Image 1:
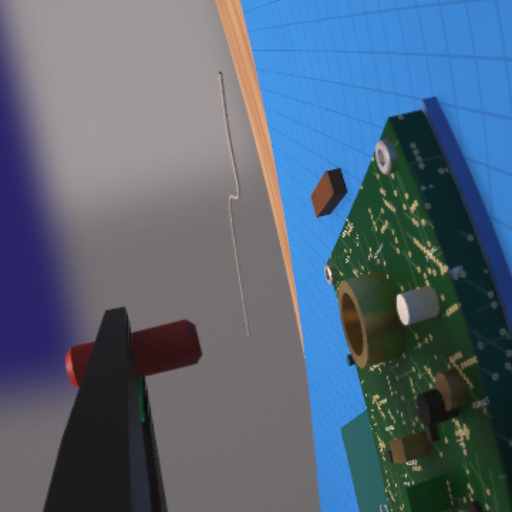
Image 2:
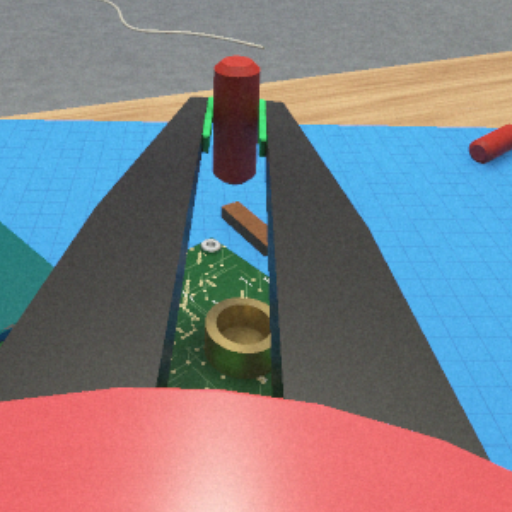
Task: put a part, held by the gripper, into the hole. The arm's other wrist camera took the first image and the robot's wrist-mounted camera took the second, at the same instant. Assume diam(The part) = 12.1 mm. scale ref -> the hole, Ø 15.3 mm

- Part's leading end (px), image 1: [198, 339]
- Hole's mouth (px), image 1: [352, 324]
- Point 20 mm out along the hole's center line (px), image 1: [270, 345]
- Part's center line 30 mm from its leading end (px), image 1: [86, 366]
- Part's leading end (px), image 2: [234, 177]
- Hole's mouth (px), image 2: [244, 323]
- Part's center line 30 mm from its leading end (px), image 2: [236, 77]
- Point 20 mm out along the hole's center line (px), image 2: [248, 263]
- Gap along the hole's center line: 36 mm
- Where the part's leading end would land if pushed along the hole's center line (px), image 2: [227, 282]
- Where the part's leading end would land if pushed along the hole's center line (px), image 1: [332, 307]
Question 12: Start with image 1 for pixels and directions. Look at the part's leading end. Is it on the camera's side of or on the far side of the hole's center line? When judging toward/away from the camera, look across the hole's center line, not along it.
Far side
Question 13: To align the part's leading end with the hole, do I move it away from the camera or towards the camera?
Towards
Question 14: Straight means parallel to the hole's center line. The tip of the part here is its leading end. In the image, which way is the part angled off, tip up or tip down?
Tip up
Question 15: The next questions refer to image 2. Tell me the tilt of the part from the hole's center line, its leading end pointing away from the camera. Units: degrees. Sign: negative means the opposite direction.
1
